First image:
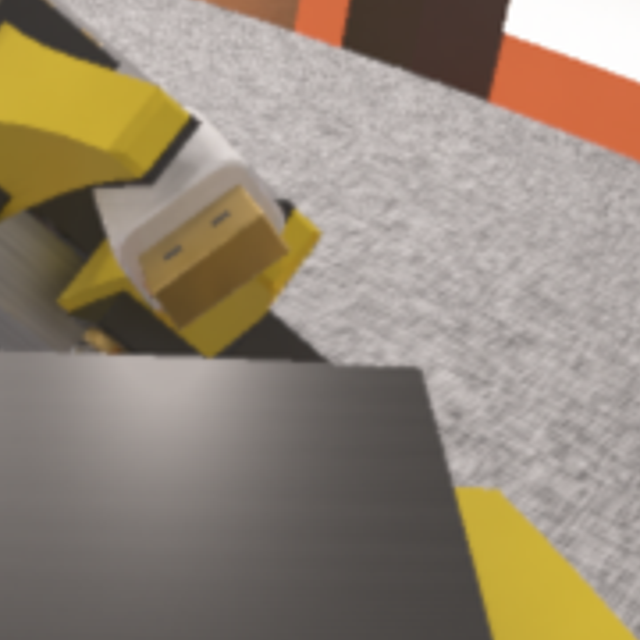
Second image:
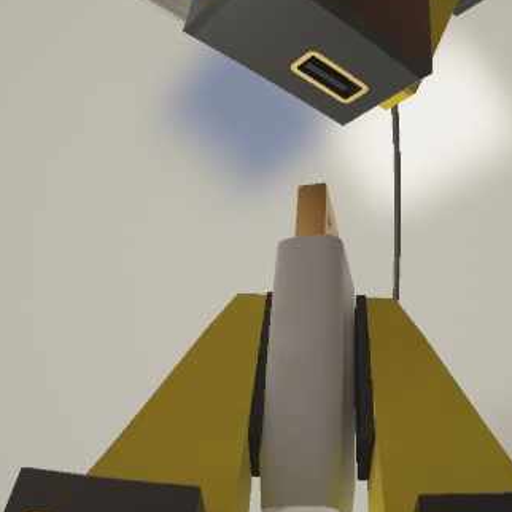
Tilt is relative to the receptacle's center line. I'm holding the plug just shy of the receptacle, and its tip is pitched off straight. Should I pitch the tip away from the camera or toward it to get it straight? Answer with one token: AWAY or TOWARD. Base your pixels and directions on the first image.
AWAY

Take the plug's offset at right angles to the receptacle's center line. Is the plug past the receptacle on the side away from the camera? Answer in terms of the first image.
No

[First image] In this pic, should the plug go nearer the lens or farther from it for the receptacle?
Farther

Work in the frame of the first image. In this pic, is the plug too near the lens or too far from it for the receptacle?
Too near

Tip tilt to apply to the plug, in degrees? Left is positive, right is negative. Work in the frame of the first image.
+8°

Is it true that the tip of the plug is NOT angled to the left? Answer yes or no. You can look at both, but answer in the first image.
yes

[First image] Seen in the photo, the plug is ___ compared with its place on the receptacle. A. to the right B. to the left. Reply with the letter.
A

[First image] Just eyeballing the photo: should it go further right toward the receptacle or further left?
It should go further left.

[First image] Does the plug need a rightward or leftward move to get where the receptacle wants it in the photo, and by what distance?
Leftward, 1.4 mm
